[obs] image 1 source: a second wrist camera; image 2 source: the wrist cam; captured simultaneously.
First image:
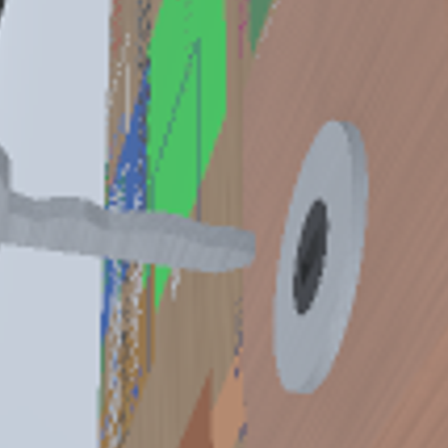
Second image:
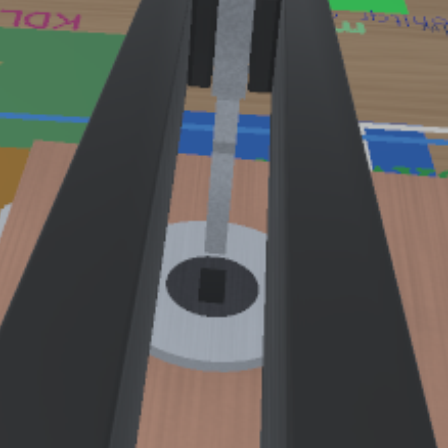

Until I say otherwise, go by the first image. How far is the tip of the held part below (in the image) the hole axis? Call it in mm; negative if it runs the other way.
0.0
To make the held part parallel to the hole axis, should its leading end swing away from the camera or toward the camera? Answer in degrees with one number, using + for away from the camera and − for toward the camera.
0.0
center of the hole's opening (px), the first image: (310, 257)
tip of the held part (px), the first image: (253, 249)
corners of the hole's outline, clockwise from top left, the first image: (319, 224), (320, 250), (301, 289), (300, 263)
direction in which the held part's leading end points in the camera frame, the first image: [0.99, 0.12, 0.10]
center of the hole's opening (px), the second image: (212, 285)
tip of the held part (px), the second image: (215, 249)
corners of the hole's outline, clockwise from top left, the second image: (201, 267), (226, 270), (224, 304), (197, 301)
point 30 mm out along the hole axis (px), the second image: (229, 87)
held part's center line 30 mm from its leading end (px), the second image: (233, 43)
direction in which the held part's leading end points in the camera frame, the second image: [-0.04, 0.88, 0.48]
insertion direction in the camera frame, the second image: [-0.04, 0.88, 0.48]
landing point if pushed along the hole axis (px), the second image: (211, 286)
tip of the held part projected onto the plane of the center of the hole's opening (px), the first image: (310, 257)
